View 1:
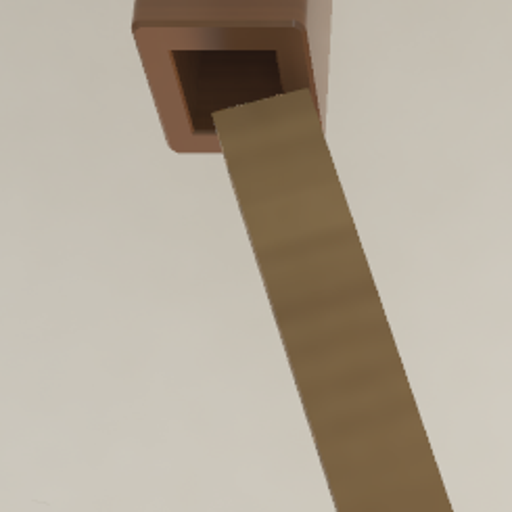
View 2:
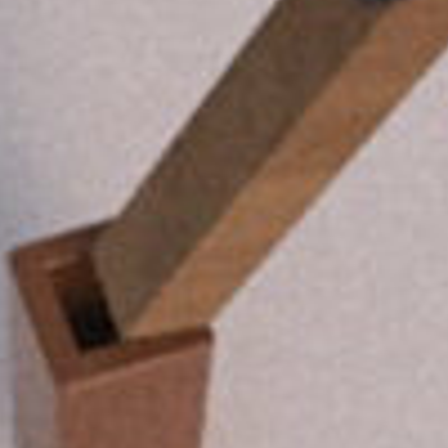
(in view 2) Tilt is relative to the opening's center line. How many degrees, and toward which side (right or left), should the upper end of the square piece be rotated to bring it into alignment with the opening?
18.6° to the left

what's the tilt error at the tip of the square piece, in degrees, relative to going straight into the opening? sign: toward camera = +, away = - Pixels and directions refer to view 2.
+2.3°

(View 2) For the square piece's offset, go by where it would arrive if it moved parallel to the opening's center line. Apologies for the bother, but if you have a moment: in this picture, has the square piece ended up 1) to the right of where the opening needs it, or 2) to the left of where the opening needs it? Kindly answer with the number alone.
1
